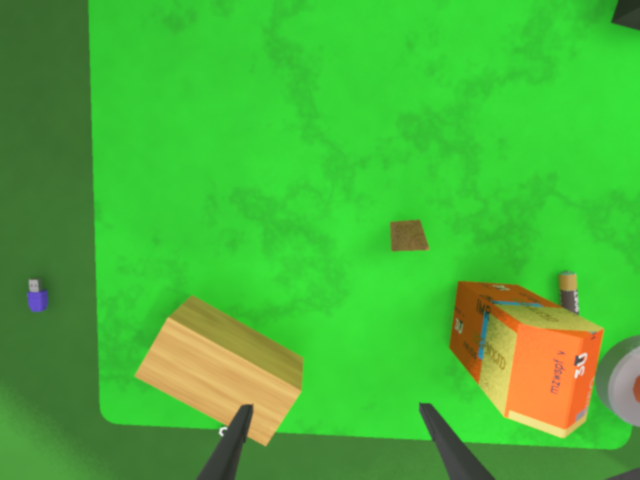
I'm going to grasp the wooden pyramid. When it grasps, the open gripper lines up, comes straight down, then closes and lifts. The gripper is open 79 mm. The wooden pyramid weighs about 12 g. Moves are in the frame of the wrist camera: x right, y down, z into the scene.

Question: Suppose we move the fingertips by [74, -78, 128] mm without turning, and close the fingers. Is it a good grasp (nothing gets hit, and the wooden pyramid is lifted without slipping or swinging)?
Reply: Yes.

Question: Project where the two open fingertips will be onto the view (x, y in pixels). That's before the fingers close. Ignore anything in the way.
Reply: [370, 242] and [466, 242]

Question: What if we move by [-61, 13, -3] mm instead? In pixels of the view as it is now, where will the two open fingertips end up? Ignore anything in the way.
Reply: [121, 437] and [290, 436]

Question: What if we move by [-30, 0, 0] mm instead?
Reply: [190, 407] and [355, 406]
